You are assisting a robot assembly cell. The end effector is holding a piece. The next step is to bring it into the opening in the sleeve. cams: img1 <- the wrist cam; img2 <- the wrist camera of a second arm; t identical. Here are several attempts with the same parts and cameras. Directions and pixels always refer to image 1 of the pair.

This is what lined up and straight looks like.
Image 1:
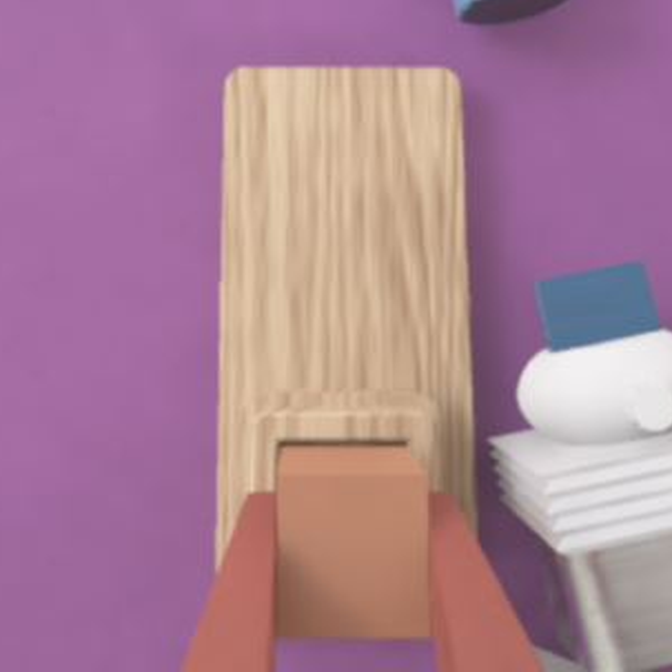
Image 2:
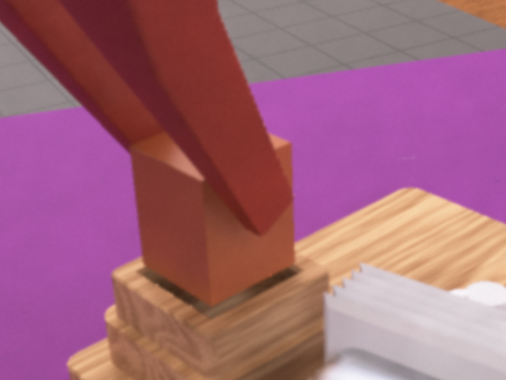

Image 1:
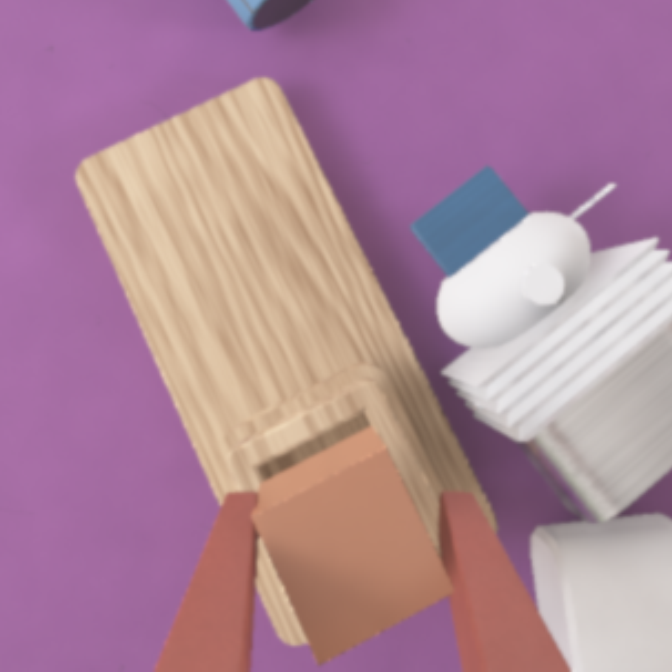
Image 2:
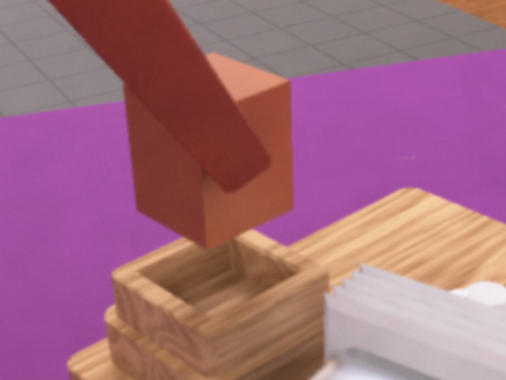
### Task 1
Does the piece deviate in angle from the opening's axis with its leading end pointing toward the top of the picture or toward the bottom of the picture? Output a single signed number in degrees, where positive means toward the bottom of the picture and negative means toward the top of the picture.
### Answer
0
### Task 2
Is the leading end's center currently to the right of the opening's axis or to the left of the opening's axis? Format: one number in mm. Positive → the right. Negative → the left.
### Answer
0.4

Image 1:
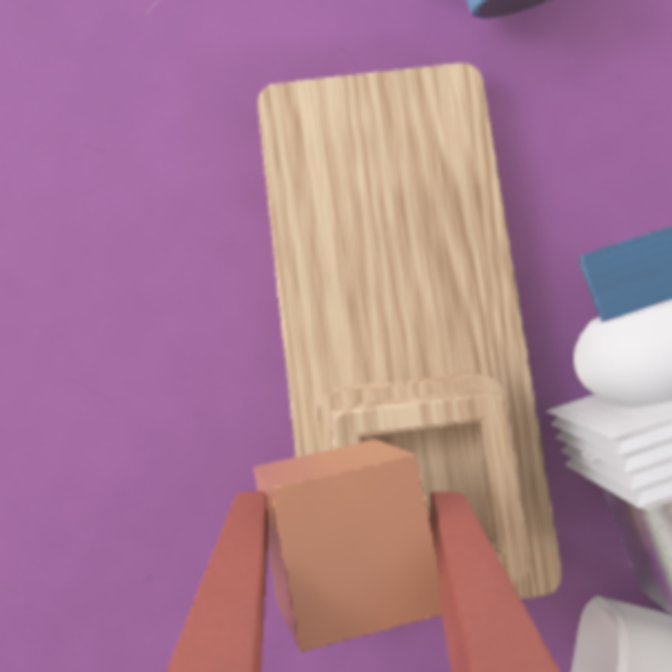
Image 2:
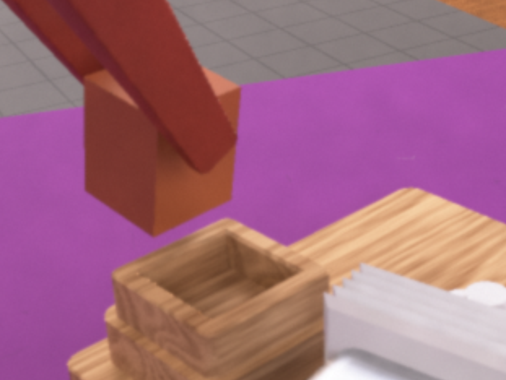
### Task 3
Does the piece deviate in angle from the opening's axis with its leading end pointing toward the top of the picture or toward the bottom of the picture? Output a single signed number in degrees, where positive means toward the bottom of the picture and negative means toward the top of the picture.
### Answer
3
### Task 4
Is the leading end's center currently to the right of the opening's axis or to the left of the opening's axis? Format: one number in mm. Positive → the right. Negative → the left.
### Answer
-15.5

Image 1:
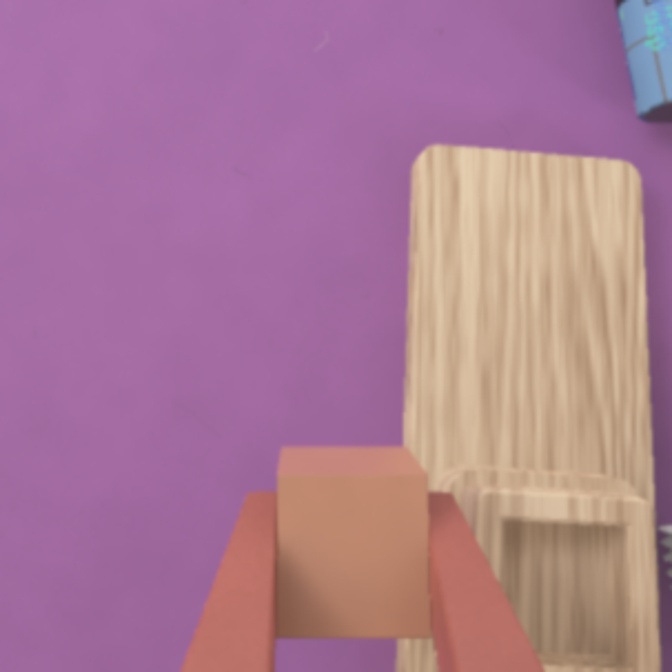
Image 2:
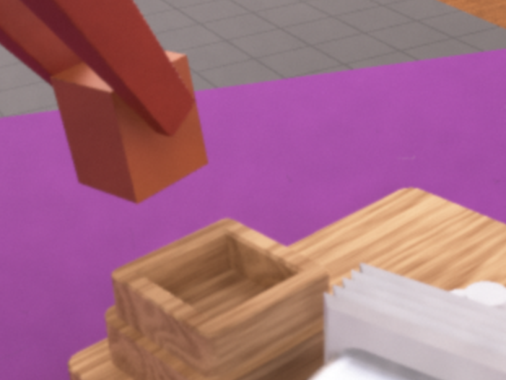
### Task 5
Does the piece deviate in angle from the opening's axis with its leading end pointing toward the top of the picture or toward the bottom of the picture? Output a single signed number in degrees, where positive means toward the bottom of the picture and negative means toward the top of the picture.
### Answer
-4
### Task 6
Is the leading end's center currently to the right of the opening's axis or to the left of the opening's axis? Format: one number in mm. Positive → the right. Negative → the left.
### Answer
-32.3
